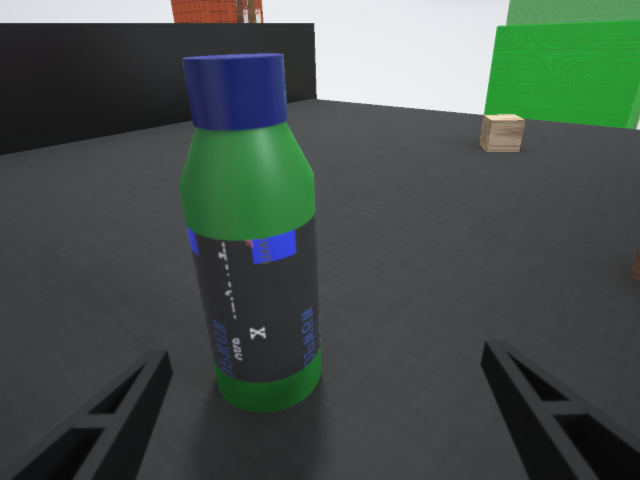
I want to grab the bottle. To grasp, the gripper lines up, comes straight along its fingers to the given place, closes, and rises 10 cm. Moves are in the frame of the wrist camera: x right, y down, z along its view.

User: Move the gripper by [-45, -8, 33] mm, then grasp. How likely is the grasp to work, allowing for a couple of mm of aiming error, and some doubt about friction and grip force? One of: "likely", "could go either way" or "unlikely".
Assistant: unlikely

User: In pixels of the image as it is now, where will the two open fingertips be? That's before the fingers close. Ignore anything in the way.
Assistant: [71, 307] and [304, 300]

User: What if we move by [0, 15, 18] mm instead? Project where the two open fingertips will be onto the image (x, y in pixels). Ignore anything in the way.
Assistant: [193, 395] and [457, 387]

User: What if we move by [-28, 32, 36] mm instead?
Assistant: [128, 424] and [356, 418]
